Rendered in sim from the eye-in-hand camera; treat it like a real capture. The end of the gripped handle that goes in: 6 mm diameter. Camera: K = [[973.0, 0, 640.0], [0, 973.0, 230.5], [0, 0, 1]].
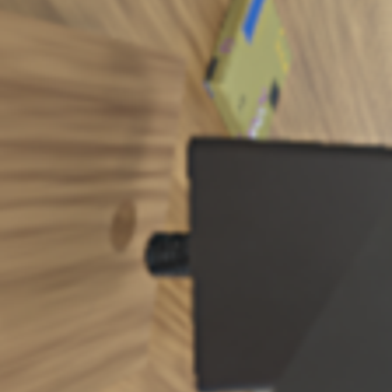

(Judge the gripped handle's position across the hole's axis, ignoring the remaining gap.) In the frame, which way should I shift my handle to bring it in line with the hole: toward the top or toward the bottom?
top
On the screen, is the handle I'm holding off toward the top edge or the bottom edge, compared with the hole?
bottom
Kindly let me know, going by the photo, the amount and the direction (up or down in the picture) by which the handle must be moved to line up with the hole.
Up, 2.9 mm
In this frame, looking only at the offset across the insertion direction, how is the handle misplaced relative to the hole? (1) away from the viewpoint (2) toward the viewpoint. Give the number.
2
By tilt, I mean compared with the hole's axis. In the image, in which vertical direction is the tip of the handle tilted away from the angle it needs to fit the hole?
Down
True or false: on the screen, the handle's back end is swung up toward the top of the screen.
True
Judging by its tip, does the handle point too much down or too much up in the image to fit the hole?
down
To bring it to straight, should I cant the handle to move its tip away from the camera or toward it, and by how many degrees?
Tip toward the camera, 5.3°
